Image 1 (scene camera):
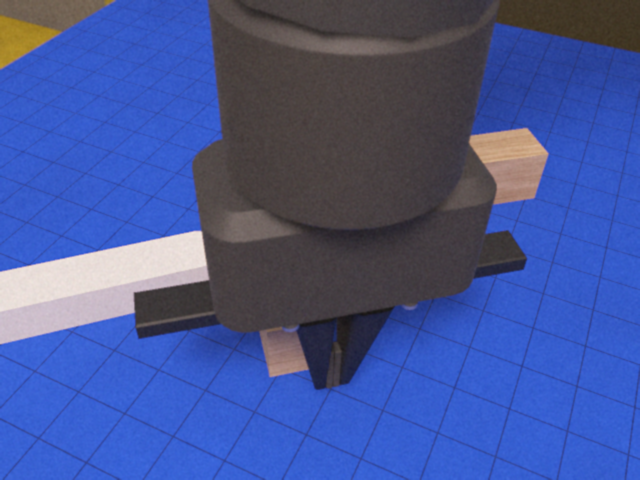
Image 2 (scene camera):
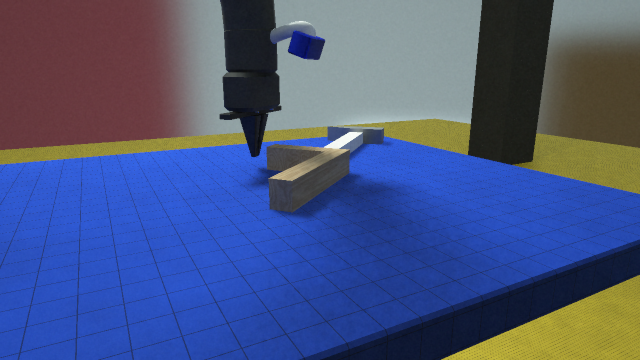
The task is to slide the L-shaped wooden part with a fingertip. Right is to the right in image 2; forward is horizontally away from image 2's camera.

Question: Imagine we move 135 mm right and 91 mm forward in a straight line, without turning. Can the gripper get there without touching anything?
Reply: No
